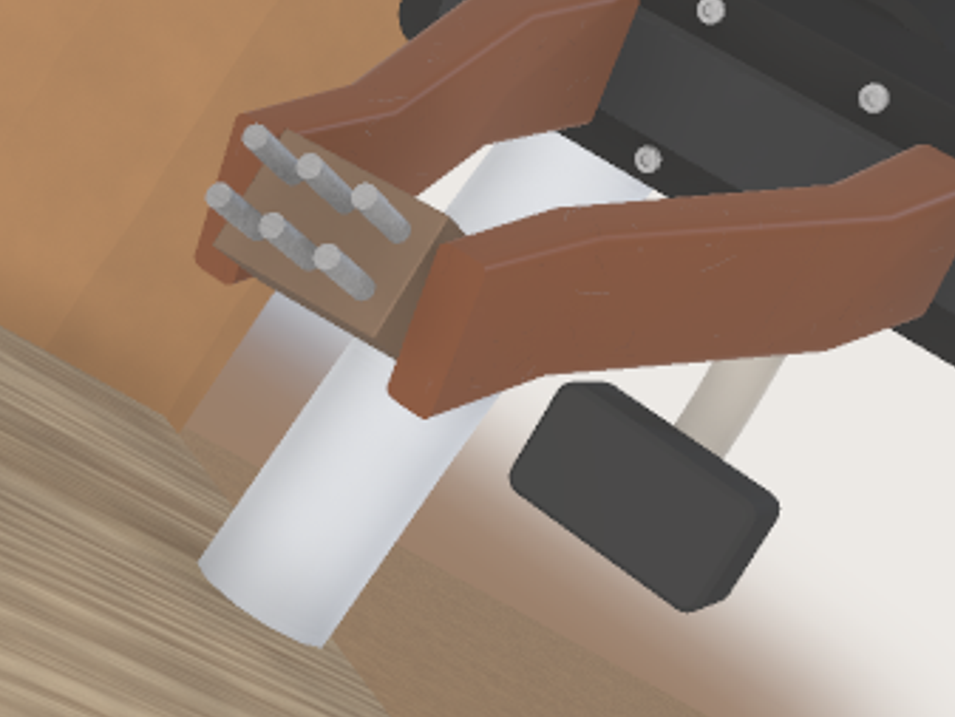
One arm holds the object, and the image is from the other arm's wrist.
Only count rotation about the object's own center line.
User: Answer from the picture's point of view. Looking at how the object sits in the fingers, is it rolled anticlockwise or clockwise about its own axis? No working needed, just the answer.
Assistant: anticlockwise
